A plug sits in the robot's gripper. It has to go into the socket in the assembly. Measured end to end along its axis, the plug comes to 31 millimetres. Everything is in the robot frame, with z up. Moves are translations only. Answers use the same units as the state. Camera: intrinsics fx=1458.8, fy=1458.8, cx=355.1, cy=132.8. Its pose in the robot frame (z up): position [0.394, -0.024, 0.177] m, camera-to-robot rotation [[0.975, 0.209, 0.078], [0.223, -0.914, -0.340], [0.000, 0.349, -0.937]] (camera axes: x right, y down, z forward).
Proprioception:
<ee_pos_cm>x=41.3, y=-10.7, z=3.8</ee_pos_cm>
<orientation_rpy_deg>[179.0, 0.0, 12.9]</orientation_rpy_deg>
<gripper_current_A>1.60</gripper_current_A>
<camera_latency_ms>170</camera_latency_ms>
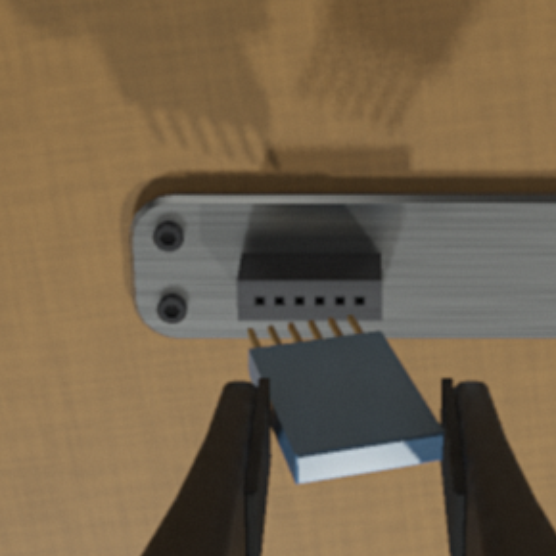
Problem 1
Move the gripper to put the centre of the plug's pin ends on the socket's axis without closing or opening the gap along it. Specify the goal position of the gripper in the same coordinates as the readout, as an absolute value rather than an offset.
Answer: x=41.4, y=-10.7, z=3.8
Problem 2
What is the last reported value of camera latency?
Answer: 170 ms
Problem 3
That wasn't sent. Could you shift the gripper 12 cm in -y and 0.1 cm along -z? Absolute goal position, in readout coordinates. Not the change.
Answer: x=41.3, y=-22.7, z=3.7
